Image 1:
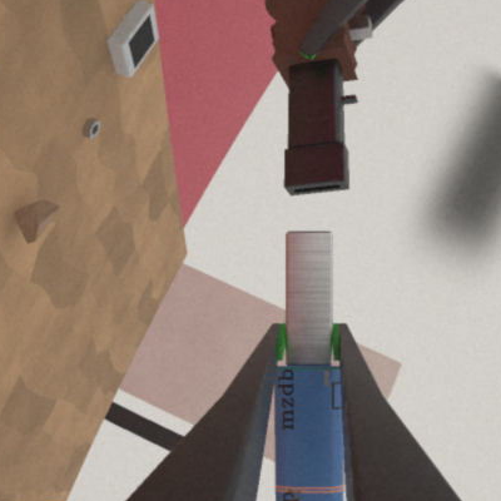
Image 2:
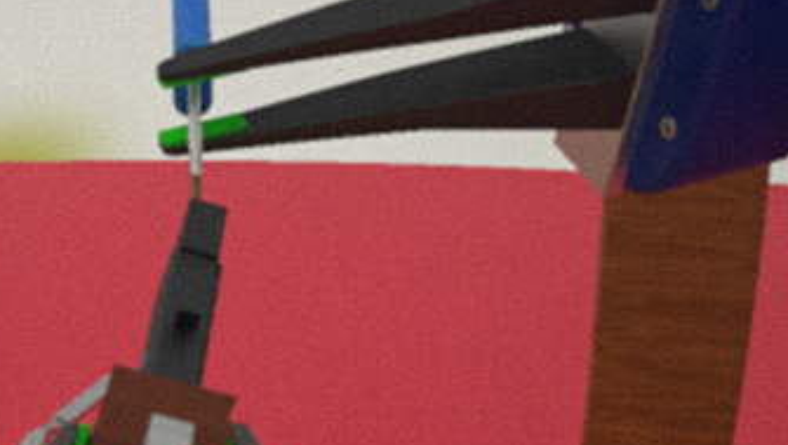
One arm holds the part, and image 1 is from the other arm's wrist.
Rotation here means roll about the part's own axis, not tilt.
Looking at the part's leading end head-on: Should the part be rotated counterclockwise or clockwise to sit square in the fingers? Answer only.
Clockwise
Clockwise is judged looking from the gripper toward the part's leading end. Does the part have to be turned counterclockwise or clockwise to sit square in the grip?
Counterclockwise
